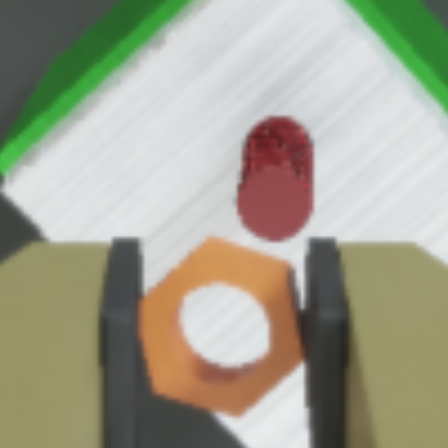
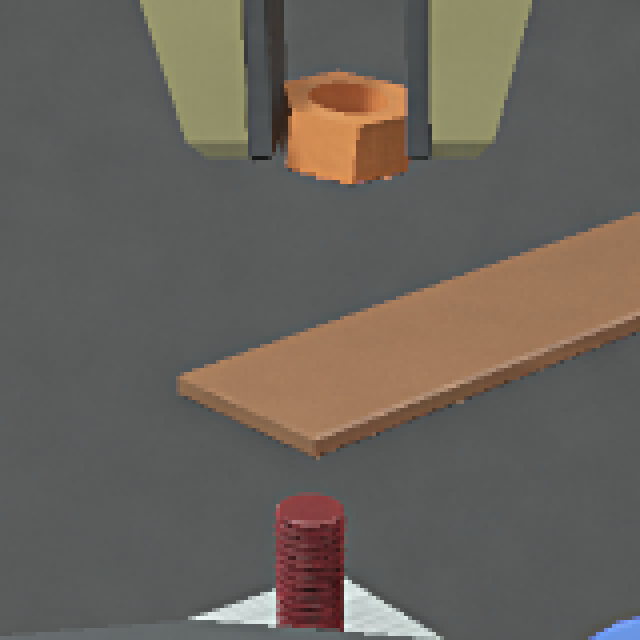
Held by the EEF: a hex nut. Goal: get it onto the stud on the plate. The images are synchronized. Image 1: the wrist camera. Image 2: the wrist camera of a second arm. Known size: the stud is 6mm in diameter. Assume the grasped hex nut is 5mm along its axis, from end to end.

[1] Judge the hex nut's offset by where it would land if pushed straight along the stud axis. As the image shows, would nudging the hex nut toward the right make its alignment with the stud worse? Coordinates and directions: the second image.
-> Yes
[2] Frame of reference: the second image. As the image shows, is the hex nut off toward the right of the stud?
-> Yes
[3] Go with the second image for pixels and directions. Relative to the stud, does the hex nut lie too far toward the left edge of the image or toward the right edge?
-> It lies too far toward the right edge.
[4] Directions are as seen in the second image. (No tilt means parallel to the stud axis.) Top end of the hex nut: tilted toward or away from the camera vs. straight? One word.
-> toward
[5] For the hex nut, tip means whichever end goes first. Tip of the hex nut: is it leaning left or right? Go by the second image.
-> Left.
